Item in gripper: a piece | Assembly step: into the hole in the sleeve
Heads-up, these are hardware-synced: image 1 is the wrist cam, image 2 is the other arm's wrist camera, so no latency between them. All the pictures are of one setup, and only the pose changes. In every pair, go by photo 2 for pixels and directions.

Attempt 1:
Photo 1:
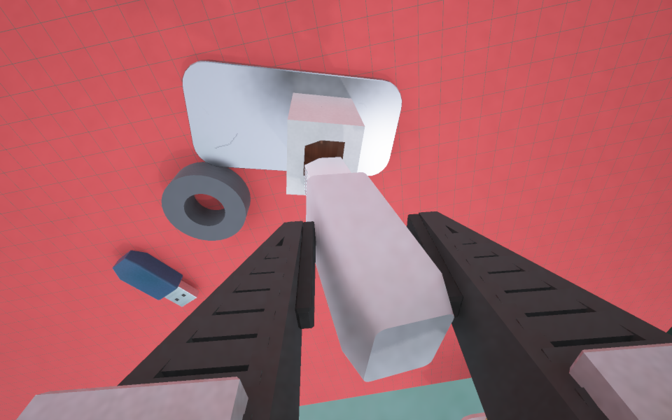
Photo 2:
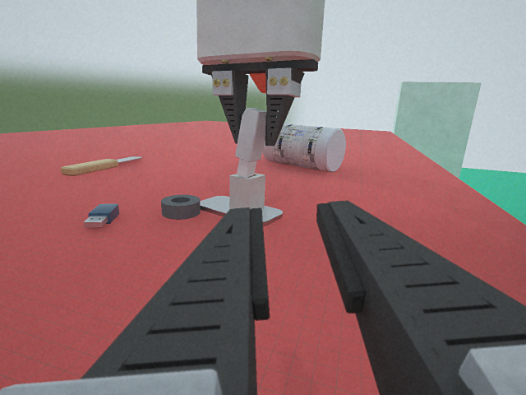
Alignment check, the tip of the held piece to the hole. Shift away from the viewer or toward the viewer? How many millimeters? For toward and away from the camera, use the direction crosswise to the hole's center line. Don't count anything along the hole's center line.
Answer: 3.2 mm away
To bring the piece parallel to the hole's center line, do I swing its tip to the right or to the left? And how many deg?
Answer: 9° right
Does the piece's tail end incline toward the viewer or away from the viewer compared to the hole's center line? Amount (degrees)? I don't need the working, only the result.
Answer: 7° toward
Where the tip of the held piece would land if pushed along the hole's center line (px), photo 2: (244, 176)

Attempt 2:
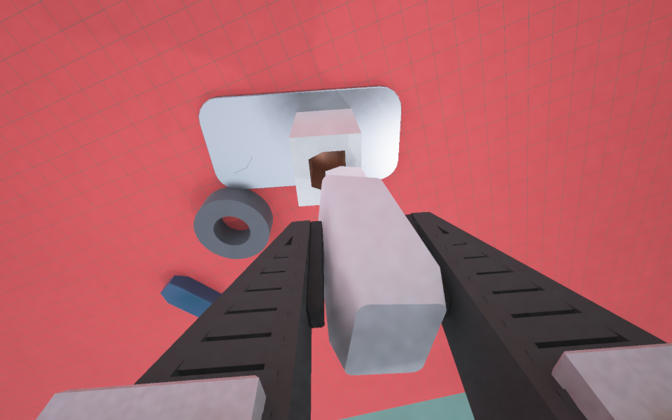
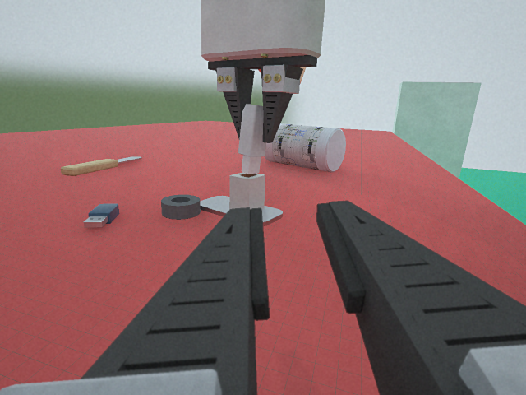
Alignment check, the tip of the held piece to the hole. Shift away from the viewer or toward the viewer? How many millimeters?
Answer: 4.6 mm away
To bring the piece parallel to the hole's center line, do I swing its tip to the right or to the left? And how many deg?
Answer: 5° right
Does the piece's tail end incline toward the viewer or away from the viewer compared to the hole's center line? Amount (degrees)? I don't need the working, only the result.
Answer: 0°
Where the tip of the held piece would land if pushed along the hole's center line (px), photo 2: (249, 176)

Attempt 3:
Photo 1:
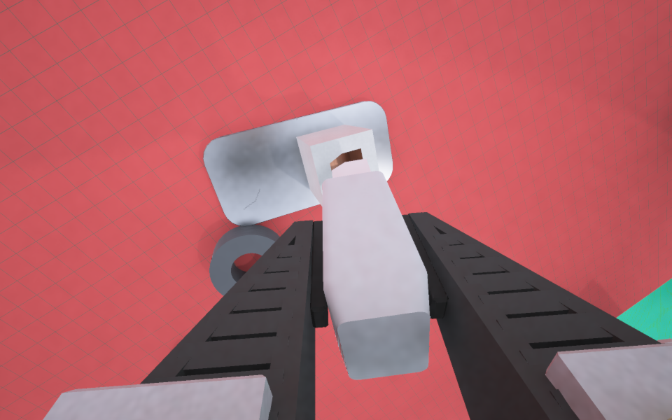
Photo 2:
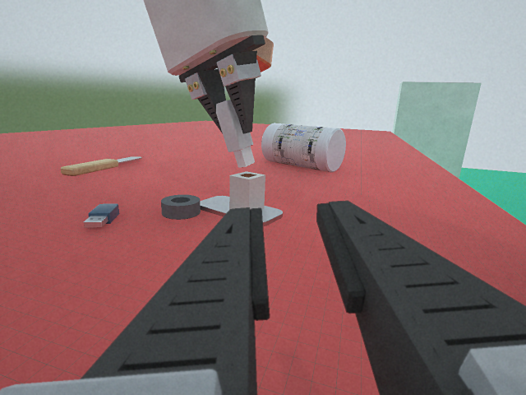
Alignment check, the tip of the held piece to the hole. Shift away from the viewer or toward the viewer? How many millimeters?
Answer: 1.1 mm toward
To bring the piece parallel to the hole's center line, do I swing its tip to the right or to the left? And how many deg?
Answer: 18° left
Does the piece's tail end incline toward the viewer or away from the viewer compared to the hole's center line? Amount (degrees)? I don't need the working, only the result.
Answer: 1° away
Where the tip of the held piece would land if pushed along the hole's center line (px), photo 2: (245, 174)

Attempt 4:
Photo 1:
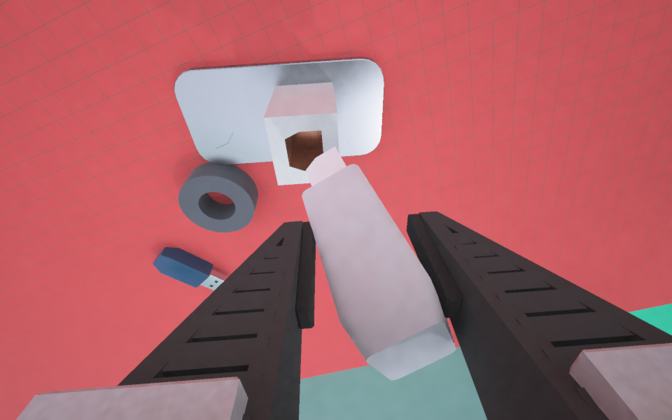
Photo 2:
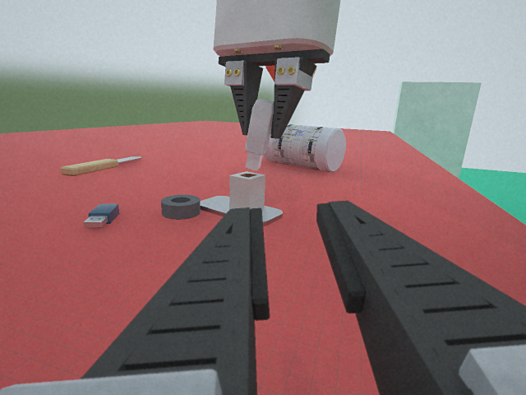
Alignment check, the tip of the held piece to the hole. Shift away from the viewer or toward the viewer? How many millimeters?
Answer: 5.9 mm away
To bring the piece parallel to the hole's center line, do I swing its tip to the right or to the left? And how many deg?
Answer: 9° right
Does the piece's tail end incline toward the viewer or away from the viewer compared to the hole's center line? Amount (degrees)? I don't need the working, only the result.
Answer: 8° toward
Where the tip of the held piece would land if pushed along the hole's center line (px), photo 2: (252, 176)

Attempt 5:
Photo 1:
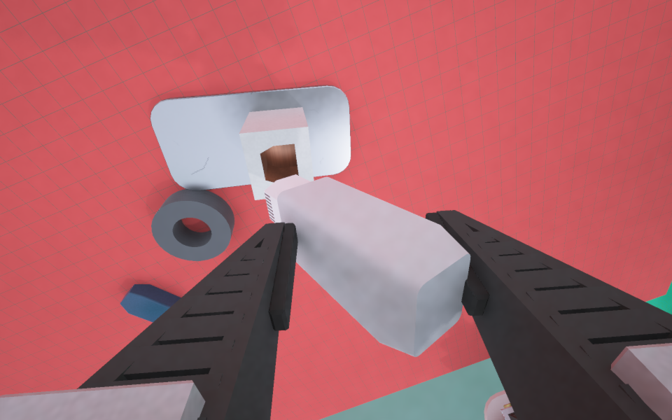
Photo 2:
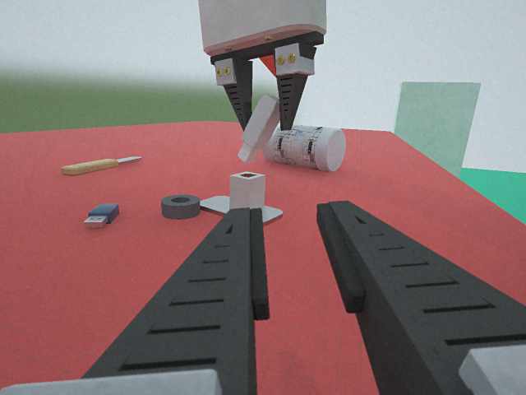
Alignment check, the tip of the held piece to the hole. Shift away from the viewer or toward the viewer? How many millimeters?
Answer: 3.9 mm away
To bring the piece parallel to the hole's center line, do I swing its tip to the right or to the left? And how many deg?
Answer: 24° right
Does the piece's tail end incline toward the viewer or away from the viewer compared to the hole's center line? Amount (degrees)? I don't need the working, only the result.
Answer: 14° toward
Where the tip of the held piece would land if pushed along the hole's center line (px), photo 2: (244, 176)

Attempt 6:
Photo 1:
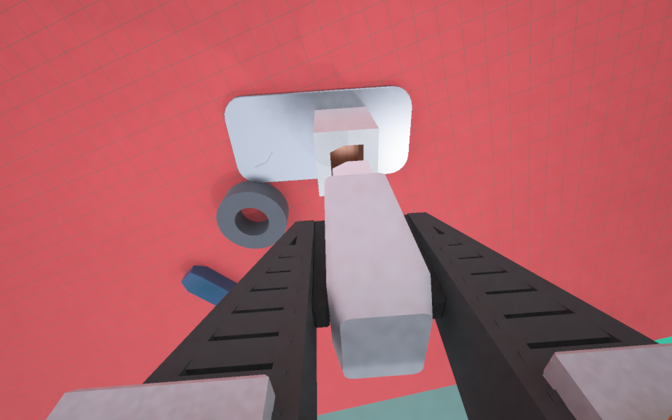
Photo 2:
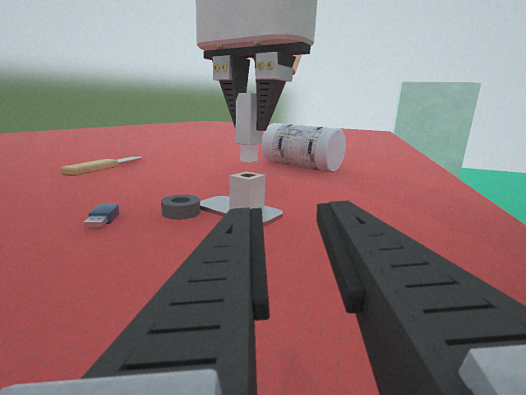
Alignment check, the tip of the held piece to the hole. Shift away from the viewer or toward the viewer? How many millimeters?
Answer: 0.0 mm
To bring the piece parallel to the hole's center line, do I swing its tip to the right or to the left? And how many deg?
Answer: 0°
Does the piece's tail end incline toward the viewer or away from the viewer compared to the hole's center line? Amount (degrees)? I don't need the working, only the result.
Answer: 0°
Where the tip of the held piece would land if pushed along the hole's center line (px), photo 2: (247, 175)
